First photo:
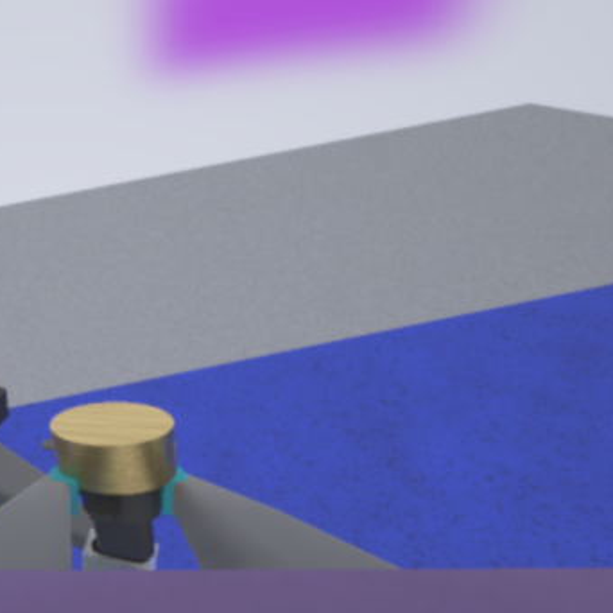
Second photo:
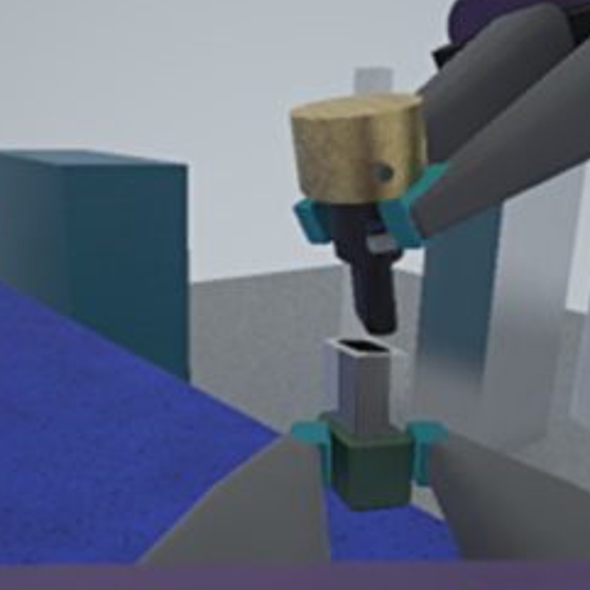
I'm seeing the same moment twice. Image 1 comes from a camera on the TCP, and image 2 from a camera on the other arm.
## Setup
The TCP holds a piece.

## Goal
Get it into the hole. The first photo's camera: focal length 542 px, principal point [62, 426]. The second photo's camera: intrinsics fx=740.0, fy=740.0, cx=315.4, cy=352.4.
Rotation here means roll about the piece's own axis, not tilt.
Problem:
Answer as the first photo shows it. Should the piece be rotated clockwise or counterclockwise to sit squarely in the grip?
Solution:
Counterclockwise
